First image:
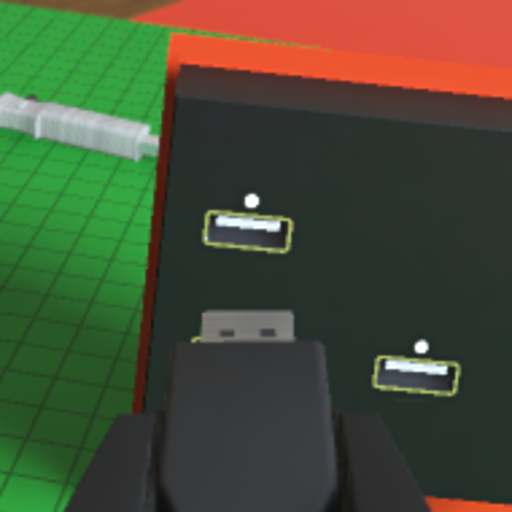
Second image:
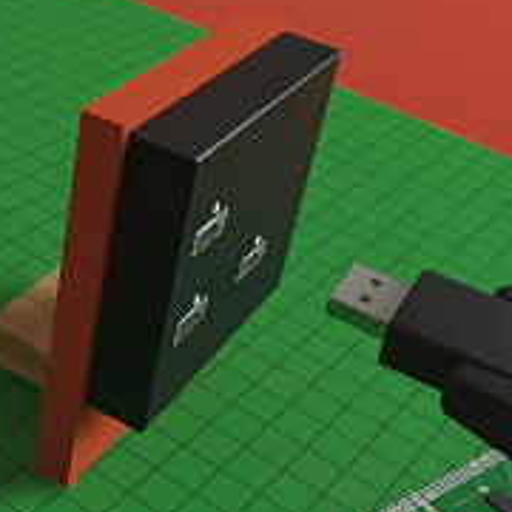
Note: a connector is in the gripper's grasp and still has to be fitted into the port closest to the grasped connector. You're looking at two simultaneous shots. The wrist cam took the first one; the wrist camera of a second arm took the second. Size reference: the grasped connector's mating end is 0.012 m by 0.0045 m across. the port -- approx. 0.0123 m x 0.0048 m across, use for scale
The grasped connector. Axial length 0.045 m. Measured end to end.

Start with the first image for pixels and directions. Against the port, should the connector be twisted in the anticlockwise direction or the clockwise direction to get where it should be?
clockwise

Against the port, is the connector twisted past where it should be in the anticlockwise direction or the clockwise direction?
anticlockwise

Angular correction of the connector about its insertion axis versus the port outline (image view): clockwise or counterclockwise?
clockwise
